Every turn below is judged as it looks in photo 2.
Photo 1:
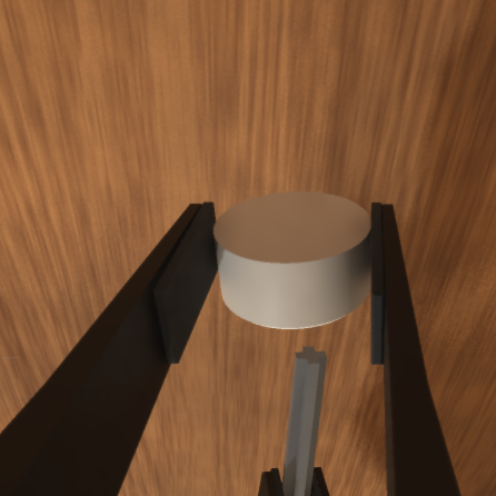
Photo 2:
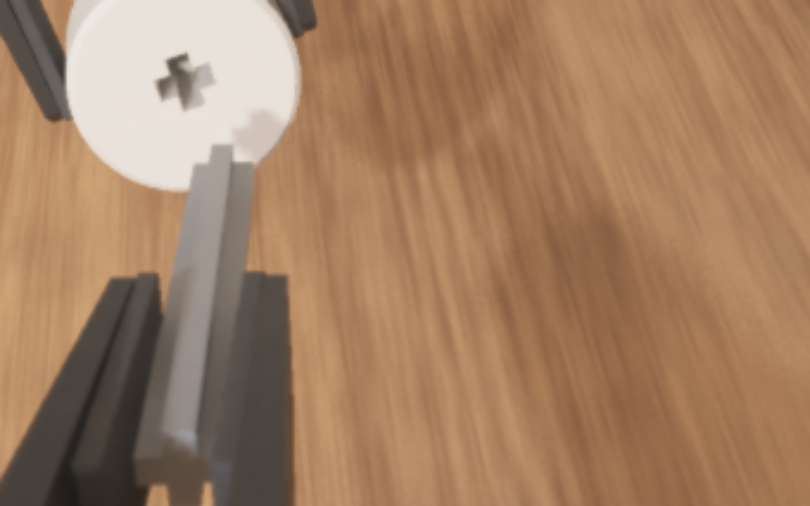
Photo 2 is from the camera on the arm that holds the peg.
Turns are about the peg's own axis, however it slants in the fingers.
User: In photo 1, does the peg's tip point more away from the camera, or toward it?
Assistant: Toward
